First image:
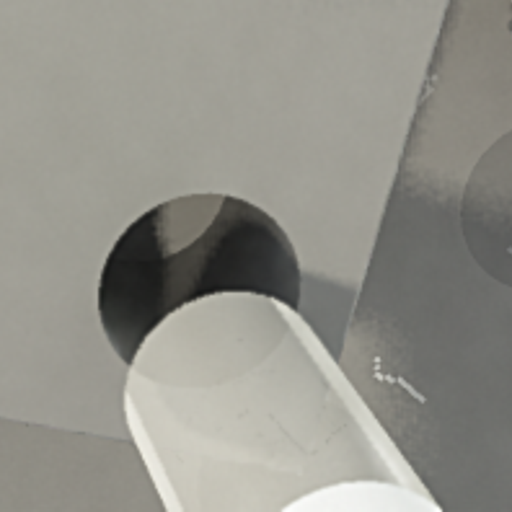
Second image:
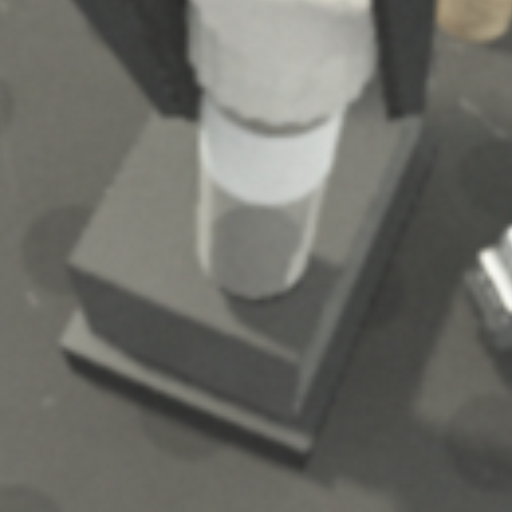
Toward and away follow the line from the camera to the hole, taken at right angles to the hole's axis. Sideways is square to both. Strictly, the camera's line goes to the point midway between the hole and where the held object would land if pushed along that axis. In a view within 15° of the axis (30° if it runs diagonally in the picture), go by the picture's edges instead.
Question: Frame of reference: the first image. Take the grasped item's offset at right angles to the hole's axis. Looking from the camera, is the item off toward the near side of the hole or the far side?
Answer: Far side
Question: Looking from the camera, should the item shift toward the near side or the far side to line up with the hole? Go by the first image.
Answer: Near side
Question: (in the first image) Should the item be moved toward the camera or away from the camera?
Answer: toward the camera
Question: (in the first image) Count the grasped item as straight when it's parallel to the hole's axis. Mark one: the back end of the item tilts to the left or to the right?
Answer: right
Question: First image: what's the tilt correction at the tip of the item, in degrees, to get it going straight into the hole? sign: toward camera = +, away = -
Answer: -1.6°
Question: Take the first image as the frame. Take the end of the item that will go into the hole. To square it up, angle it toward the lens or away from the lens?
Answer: Away from the lens
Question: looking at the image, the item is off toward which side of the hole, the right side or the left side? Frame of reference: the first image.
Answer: the left side
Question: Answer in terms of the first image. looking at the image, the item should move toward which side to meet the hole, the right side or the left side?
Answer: the right side
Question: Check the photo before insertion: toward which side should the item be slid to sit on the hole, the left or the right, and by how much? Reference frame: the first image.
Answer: The right, 1.9 mm
